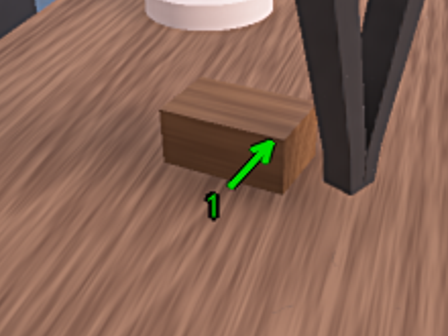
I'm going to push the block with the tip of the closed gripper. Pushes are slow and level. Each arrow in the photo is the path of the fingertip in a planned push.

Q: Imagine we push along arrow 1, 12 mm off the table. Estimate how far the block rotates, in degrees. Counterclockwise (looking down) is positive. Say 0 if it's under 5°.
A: 39
